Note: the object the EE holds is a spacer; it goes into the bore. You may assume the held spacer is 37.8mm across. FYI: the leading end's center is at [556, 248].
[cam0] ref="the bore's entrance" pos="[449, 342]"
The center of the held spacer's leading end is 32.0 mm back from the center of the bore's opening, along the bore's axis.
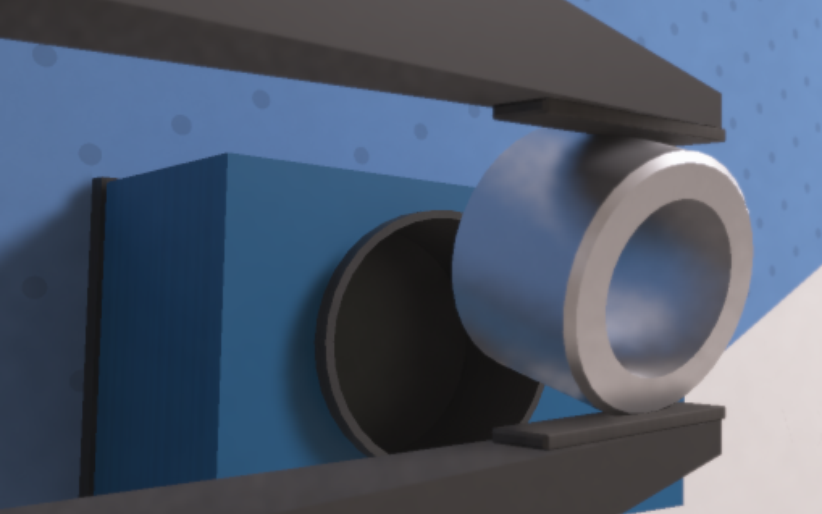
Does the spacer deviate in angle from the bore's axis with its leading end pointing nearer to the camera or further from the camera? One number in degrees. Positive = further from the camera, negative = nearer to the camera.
-2

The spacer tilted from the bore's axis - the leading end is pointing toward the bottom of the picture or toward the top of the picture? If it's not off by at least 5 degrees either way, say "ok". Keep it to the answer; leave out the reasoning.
up

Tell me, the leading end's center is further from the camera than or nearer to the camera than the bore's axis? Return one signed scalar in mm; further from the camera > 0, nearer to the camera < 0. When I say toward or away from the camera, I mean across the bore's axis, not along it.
-3.0
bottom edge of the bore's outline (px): [454, 467]
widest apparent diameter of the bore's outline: 250 px
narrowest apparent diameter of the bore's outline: 210 px
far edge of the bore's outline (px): [545, 334]
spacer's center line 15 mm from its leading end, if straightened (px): [627, 242]
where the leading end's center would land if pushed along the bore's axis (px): [430, 259]
